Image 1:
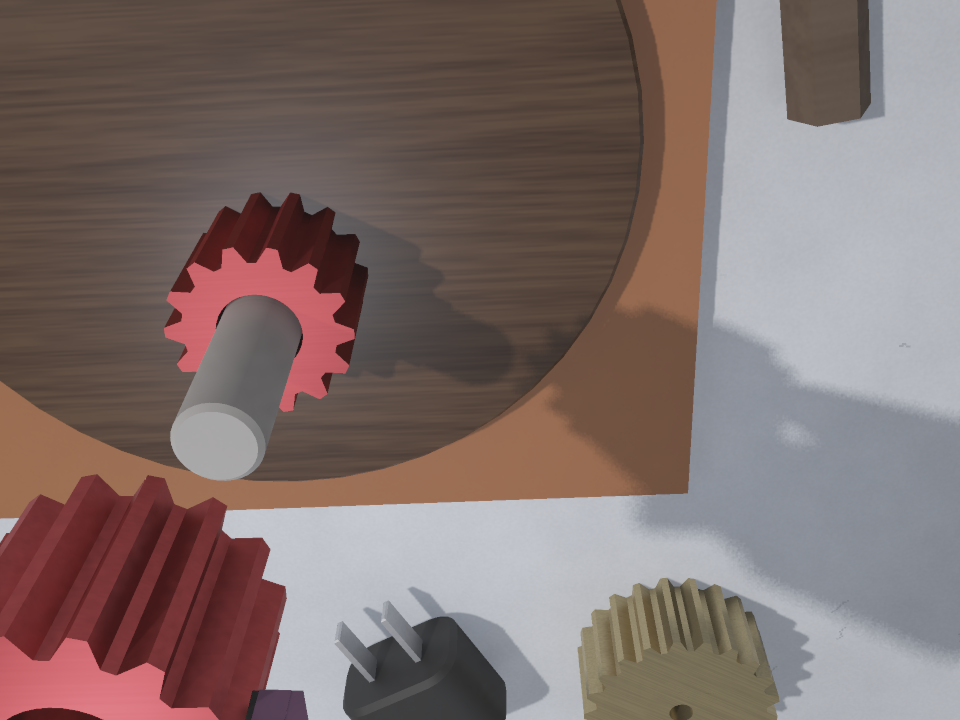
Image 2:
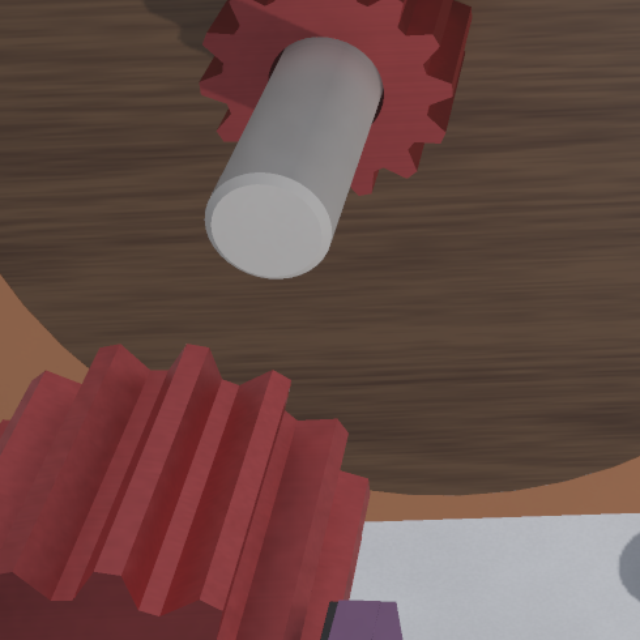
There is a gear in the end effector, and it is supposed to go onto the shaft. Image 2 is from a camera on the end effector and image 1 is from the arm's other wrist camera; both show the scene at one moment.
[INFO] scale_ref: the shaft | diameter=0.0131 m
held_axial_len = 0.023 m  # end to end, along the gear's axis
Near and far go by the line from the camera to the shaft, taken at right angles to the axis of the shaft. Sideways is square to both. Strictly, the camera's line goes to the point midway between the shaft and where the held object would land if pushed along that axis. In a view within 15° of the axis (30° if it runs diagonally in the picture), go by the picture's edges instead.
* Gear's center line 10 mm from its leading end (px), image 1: (115, 656)
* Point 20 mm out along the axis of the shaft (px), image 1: (180, 541)
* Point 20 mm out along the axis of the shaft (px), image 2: (216, 351)

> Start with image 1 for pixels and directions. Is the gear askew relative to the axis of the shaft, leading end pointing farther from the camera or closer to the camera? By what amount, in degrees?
1° farther
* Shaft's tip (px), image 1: (216, 446)

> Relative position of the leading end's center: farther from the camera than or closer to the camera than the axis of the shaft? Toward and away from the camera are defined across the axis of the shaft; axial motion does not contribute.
Closer

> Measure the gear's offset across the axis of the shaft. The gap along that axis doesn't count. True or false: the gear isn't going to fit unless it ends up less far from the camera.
False
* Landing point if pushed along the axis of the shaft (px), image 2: (273, 264)
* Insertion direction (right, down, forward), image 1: [0.01, -0.51, 0.86]
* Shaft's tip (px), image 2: (266, 231)

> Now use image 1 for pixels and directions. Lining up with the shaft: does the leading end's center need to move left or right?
Right

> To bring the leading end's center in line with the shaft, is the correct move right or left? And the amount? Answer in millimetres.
1.8 mm right
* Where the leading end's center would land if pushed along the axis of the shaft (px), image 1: (211, 421)

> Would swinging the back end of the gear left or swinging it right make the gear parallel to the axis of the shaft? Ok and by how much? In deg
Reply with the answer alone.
1° right

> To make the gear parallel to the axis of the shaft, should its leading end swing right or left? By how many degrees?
1° left
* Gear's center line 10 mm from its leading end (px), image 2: (151, 578)
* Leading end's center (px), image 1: (144, 589)
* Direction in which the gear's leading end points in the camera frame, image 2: [-0.01, -0.52, 0.85]
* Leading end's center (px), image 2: (184, 486)

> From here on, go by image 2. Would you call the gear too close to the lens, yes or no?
No

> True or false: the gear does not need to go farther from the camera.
True
